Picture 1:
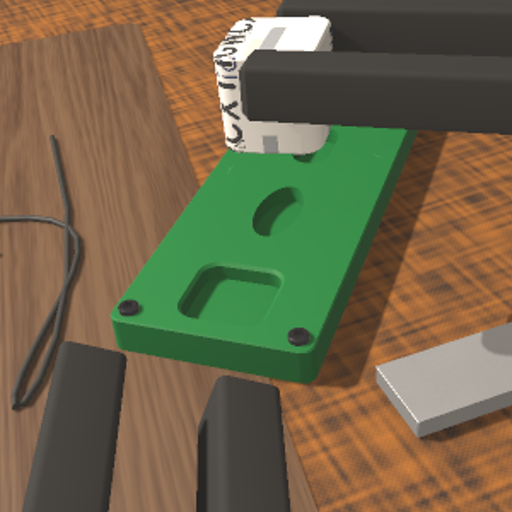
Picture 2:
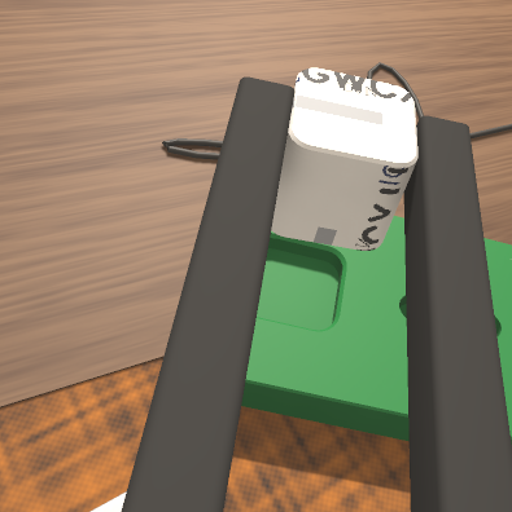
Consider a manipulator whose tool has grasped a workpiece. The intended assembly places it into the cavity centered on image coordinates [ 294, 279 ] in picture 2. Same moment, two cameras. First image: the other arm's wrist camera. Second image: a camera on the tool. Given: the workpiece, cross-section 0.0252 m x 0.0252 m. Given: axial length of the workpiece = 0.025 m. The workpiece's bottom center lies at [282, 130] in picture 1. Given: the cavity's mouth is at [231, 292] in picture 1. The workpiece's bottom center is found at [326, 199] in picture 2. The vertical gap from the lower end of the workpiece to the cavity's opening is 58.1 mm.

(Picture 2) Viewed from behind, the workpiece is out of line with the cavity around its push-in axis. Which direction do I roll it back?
Clockwise
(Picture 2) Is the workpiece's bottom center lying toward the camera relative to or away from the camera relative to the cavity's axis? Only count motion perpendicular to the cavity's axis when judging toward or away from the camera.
toward
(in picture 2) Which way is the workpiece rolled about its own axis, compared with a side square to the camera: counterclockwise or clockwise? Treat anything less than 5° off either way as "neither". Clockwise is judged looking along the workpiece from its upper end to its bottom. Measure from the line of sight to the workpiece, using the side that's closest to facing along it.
counterclockwise
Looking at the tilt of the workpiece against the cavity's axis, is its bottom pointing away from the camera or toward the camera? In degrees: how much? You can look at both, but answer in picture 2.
toward, 2°
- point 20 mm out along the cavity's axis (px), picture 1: [225, 239]
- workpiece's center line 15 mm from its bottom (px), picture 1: [276, 76]
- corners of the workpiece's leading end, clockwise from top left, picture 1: [249, 109], [336, 109], [318, 154], [225, 152]
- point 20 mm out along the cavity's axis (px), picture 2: [309, 236]
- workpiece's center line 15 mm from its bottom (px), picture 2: [343, 150]
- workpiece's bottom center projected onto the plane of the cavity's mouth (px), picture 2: [277, 343]
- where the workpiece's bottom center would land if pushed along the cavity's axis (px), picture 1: [293, 304]
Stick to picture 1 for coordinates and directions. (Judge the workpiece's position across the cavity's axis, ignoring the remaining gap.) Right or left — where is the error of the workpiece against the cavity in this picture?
Right
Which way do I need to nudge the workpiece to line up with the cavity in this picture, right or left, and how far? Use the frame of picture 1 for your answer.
Left, 19 mm
